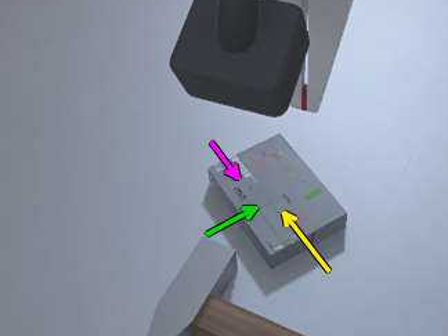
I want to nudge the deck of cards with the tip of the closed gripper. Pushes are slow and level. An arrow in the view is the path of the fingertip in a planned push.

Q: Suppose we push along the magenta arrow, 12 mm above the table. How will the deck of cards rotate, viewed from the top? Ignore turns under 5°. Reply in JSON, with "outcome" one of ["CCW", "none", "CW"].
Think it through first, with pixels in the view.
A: The push goes from (211, 143) to (237, 177).
In the view, it goes mostly down.
The center of mass is at (275, 197).
The push's line passes left of the center of mass.
Pushing down, left of the center of mass, turns it counterclockwise.
Answer: {"outcome": "CCW"}
